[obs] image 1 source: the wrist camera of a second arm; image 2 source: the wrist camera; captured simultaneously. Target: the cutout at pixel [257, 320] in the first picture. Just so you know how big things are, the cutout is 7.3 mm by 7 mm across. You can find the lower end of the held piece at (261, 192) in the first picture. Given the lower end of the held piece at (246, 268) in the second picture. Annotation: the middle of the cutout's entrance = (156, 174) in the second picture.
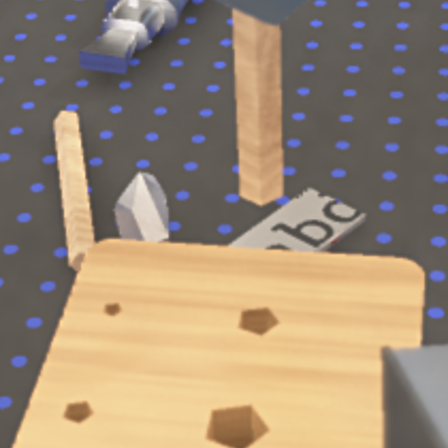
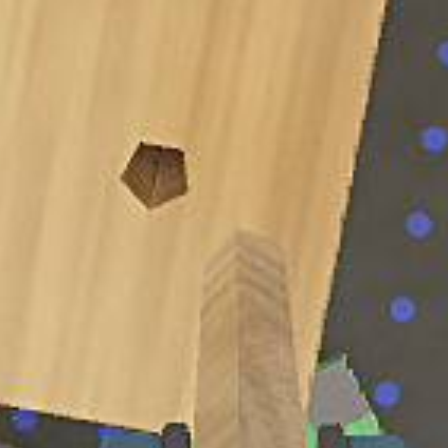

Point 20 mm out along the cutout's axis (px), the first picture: (254, 228)
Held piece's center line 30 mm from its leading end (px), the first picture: (257, 33)
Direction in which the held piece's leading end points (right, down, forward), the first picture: [0.08, 0.78, 0.62]
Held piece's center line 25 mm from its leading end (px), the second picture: (251, 417)
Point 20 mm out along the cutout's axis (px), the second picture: (141, 247)
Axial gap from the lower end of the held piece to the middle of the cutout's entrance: 20.6 mm
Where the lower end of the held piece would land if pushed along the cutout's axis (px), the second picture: (243, 190)
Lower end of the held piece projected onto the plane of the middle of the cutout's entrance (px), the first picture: (264, 286)

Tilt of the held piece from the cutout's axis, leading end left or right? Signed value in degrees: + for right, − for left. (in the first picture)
0.0

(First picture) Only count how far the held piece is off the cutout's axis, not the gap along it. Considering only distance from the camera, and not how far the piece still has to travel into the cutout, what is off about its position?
It is too far from the camera

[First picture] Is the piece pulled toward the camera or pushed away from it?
pushed

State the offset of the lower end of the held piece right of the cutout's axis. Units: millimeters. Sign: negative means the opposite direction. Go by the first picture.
+1.4

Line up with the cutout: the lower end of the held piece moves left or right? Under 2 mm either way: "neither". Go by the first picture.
neither

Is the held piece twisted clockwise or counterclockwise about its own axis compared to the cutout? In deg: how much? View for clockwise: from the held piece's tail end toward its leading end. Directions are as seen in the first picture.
Clockwise, 12.7 degrees

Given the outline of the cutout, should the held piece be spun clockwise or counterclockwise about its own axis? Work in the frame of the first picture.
Counterclockwise

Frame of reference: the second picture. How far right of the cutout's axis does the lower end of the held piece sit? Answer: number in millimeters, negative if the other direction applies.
+9.1

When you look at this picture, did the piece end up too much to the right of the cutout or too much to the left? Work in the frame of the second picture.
right
